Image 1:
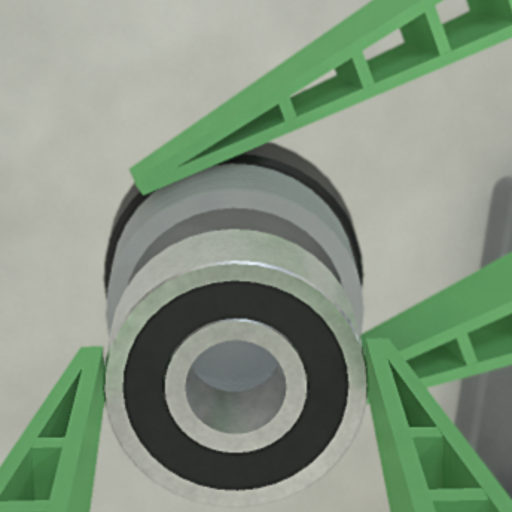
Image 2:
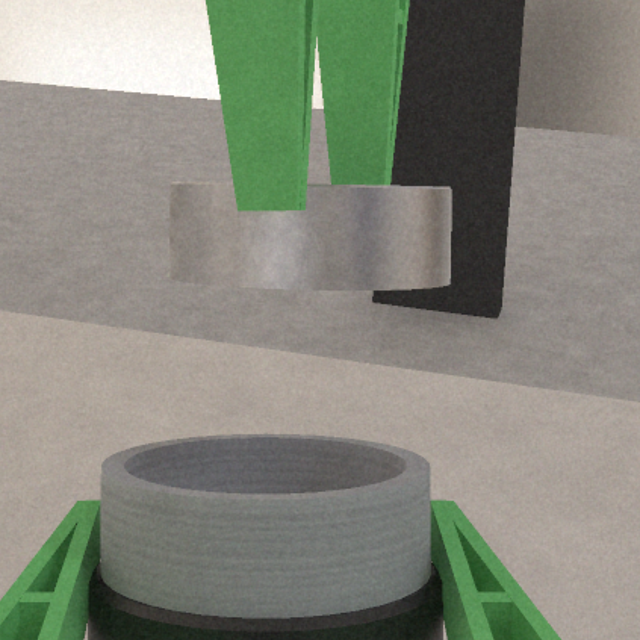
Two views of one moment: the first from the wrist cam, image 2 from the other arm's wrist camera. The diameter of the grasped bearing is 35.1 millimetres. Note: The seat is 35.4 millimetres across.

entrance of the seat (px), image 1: x=234, y=313
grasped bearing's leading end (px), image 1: x=234, y=347
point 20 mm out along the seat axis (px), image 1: x=237, y=373
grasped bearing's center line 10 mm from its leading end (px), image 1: x=235, y=380
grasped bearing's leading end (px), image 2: x=308, y=279
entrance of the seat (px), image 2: x=265, y=462
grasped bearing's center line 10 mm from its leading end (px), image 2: x=310, y=199
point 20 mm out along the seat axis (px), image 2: x=265, y=302
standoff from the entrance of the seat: 23.0 mm
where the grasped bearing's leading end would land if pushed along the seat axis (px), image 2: x=308, y=465
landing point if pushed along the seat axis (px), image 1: x=232, y=280
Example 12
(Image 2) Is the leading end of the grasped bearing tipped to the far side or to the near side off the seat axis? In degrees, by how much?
1° to the far side
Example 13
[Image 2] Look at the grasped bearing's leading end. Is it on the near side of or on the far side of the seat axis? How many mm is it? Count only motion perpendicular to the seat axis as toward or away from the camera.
1.5 mm to the near side
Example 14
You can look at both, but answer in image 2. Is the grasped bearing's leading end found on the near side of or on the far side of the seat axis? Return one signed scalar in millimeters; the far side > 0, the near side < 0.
-1.5
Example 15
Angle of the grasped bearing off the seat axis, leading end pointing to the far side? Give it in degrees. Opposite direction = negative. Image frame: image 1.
+1
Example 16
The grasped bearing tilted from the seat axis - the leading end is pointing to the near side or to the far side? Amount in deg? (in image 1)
1° to the far side
